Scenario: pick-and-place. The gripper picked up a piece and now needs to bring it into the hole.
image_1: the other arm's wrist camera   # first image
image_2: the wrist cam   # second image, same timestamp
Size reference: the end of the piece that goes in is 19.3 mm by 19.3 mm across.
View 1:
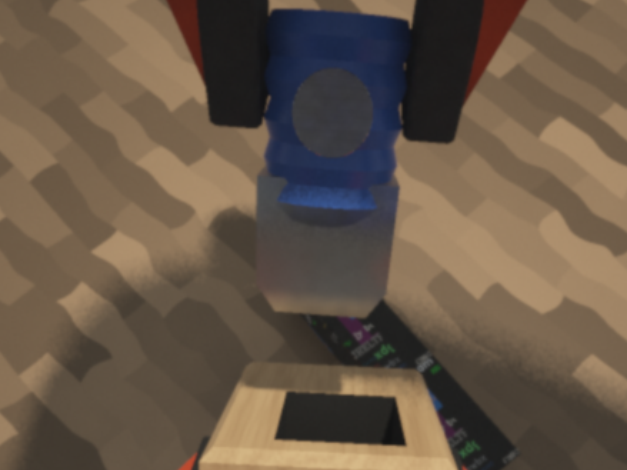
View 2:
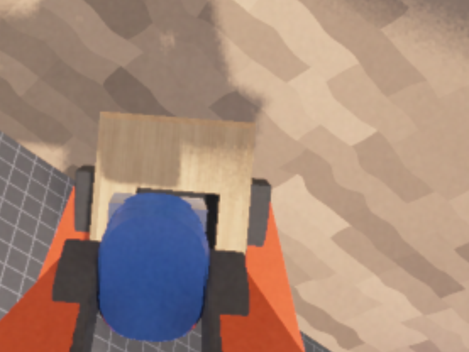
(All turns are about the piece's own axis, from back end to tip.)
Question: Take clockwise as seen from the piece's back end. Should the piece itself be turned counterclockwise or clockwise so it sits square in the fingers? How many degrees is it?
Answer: 0 degrees
